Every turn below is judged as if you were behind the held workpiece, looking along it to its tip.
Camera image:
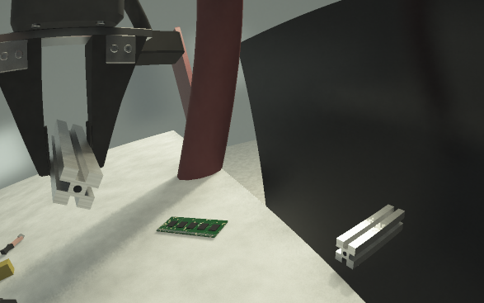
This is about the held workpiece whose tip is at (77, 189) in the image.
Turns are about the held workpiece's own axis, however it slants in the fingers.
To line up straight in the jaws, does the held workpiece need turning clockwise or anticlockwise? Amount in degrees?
Clockwise, 22°
